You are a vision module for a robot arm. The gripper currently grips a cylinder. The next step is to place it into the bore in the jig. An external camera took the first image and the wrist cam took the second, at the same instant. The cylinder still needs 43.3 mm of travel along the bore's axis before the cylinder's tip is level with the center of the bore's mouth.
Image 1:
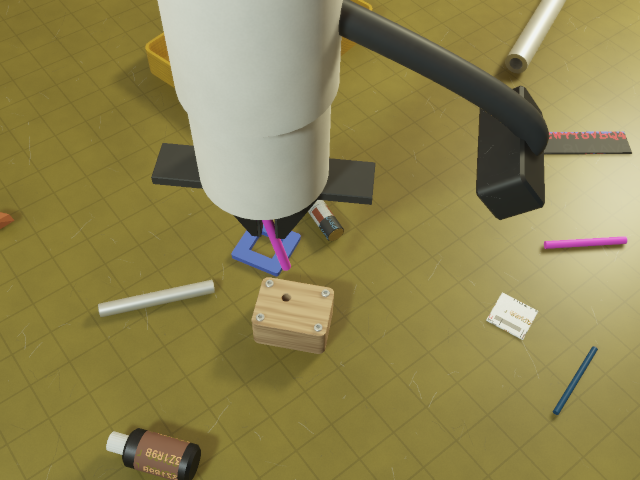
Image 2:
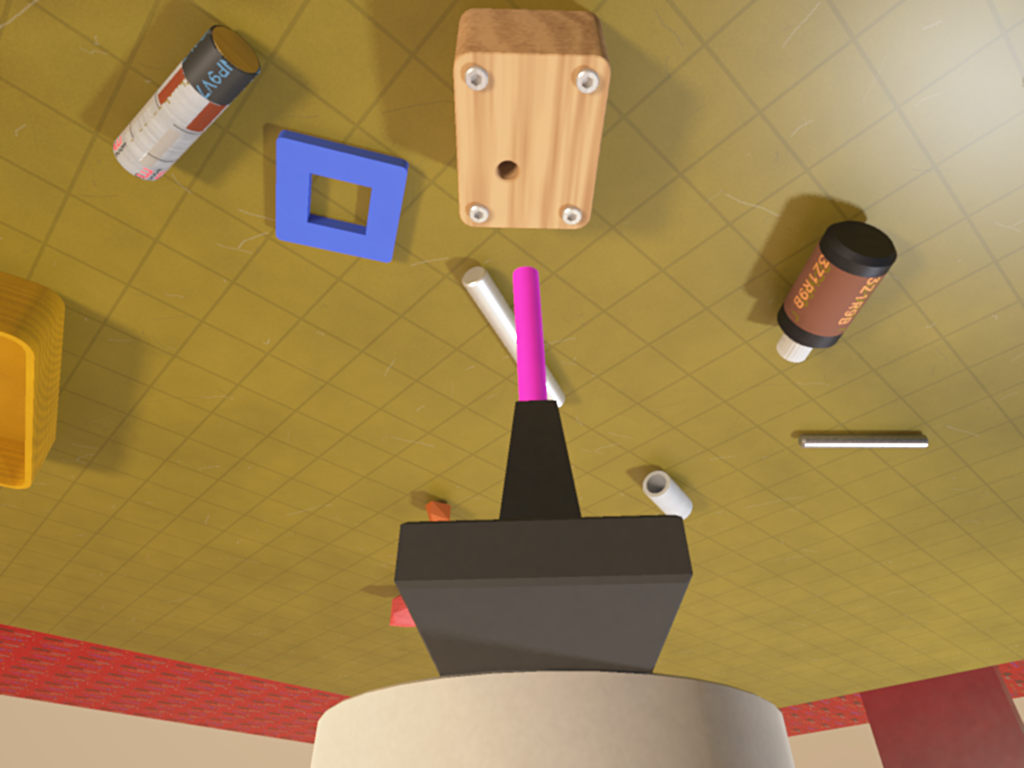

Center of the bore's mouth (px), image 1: [286, 297]
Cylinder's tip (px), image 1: [286, 266]
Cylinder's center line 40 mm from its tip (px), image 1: [270, 228]
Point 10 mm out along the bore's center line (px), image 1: [285, 289]
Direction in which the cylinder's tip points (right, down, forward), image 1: [0.18, 0.57, 0.80]
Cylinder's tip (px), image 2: [525, 274]
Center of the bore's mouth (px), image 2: [507, 171]
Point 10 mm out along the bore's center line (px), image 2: [507, 193]
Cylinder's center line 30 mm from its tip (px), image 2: [533, 394]
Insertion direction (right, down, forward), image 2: [0.00, -0.77, 0.64]
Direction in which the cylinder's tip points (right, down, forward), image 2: [-0.04, -0.88, 0.47]
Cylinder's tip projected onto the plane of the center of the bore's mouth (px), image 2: [523, 165]
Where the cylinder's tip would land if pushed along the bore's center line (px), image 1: [287, 303]
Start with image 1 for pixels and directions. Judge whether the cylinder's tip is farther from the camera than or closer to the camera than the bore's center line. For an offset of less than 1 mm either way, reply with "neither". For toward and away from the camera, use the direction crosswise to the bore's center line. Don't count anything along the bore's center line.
Closer
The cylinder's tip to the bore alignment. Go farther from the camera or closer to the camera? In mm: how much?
Farther, 4.5 mm
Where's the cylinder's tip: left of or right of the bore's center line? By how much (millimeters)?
Right, 0.8 mm
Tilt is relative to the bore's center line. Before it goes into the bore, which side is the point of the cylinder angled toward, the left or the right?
It's angled toward the right.
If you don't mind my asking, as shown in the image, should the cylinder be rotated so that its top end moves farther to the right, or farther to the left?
Its top end should move 12° farther to the right.
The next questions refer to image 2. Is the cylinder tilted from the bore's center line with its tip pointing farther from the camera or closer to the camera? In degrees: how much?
Closer, 11°
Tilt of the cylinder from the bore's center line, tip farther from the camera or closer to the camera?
Closer
